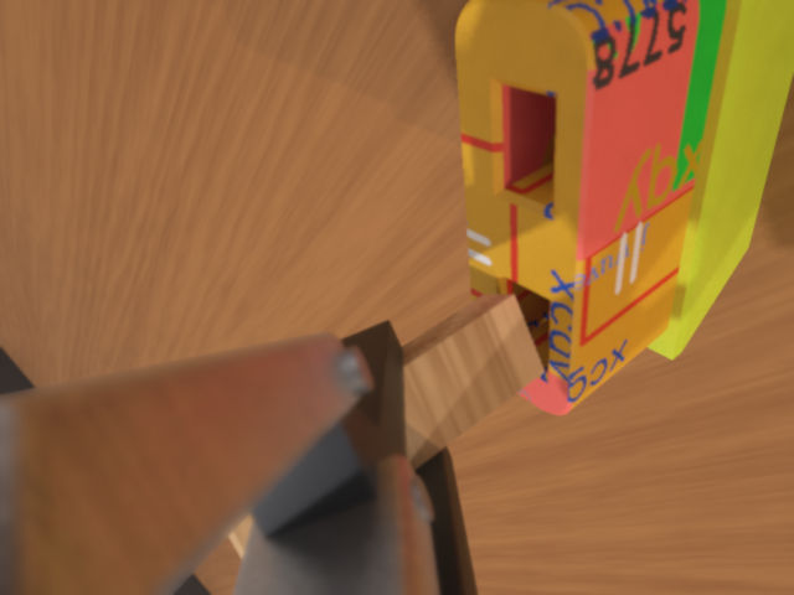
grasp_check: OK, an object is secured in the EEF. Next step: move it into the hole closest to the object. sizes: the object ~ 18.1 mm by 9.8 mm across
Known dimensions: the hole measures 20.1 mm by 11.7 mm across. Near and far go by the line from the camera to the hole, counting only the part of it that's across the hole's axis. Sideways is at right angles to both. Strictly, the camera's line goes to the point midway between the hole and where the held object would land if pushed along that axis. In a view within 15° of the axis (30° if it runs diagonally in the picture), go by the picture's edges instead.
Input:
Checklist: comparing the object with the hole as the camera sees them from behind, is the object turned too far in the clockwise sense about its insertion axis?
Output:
No
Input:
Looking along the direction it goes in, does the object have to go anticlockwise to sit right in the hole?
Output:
No
